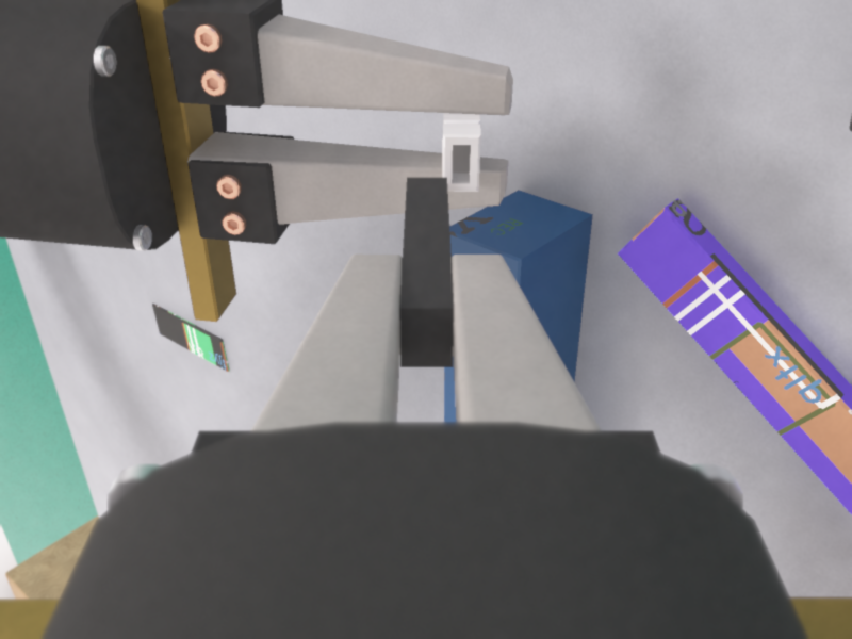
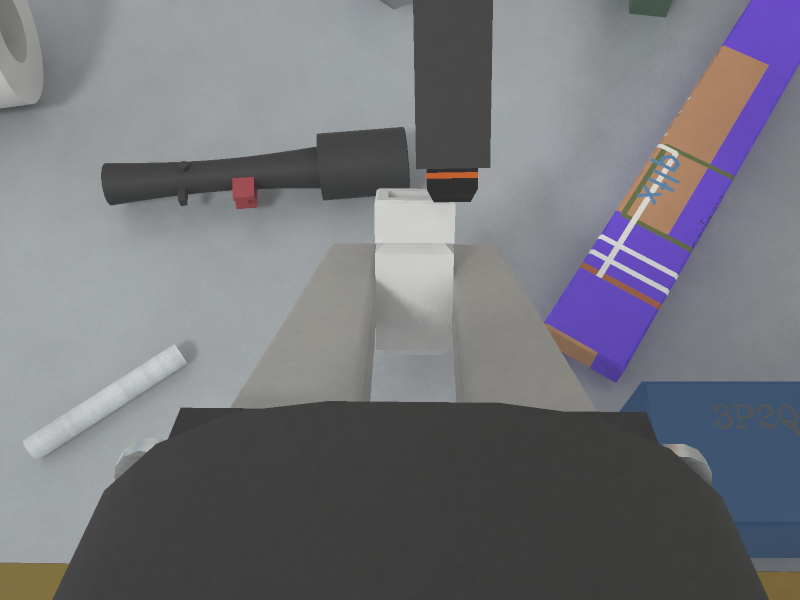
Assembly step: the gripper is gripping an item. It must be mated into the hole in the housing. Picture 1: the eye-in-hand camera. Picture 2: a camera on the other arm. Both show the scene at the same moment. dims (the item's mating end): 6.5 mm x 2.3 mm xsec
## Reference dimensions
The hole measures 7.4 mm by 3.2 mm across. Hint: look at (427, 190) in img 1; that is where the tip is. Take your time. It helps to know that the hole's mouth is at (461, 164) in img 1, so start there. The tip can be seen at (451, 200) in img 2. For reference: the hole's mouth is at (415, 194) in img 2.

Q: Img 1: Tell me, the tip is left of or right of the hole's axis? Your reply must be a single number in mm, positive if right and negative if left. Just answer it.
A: -6.0

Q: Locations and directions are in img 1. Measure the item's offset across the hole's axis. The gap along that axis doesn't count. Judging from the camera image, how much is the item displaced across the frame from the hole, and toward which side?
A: 6.0 mm toward the left

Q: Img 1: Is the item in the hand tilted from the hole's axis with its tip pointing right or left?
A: left

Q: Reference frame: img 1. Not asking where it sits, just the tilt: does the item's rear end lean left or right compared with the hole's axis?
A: right

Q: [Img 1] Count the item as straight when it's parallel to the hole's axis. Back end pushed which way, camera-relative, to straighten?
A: Away from the camera.

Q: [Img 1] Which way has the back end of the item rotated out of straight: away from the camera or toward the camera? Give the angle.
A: Toward the camera, 2°

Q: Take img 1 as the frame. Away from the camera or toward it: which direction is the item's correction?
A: Toward the camera.

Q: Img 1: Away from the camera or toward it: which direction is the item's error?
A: Away from the camera.

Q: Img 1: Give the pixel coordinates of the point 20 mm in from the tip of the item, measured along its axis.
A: (426, 239)

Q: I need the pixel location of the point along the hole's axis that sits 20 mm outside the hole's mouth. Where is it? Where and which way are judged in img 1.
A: (461, 213)

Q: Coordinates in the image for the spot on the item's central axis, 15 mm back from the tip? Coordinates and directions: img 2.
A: (451, 81)

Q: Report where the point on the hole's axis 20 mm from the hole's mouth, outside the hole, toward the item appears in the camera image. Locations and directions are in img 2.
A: (416, 42)

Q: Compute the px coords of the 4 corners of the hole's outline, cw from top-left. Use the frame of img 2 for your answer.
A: (388, 191), (441, 191), (442, 197), (387, 197)

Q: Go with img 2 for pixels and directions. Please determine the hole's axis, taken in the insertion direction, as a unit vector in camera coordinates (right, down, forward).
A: [-0.01, 0.92, 0.39]

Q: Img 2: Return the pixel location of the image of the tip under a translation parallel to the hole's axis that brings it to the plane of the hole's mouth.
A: (451, 207)

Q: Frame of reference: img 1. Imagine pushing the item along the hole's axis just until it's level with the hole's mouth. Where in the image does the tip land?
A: (427, 188)
